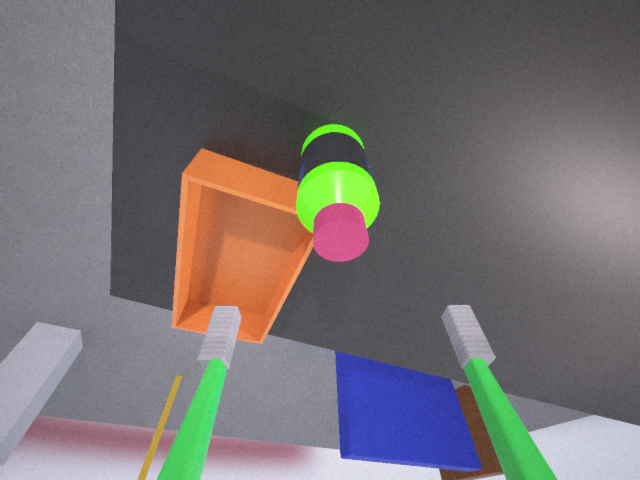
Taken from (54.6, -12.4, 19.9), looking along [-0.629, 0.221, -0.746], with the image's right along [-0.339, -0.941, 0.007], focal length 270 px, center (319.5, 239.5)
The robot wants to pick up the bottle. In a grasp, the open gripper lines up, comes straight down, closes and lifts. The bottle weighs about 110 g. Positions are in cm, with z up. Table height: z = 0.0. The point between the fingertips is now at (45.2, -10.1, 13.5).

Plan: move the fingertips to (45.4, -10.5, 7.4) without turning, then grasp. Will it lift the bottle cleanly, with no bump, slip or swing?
Yes
